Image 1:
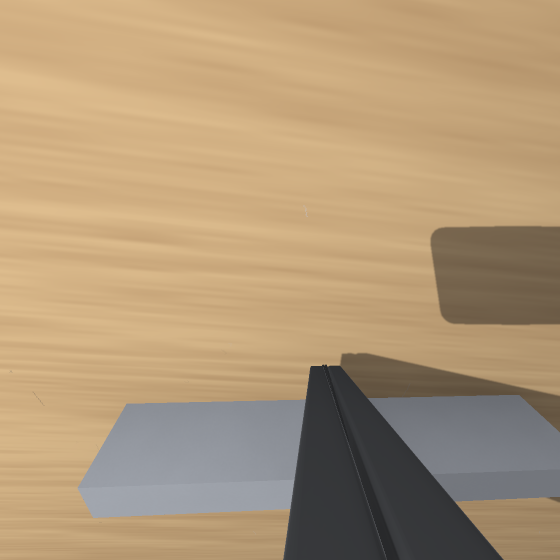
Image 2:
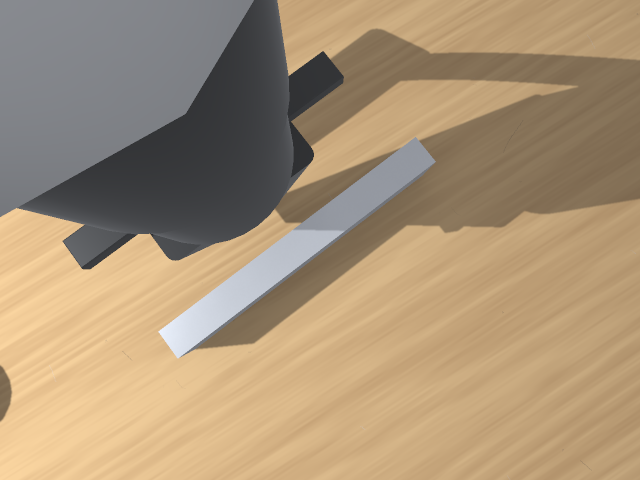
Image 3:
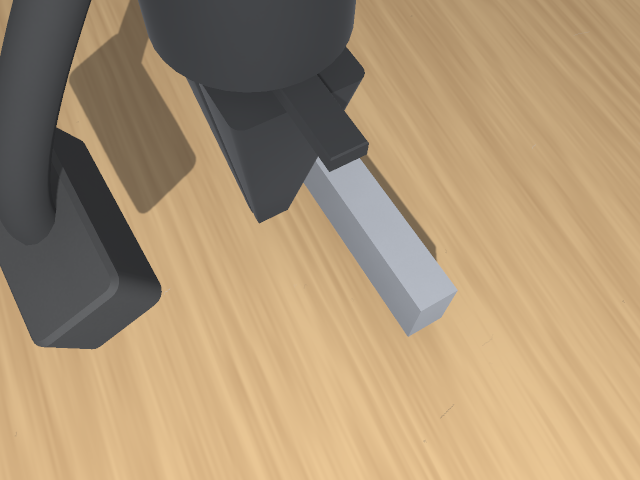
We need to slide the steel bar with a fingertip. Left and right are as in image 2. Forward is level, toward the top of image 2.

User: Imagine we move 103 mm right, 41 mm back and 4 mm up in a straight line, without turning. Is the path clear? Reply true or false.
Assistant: false
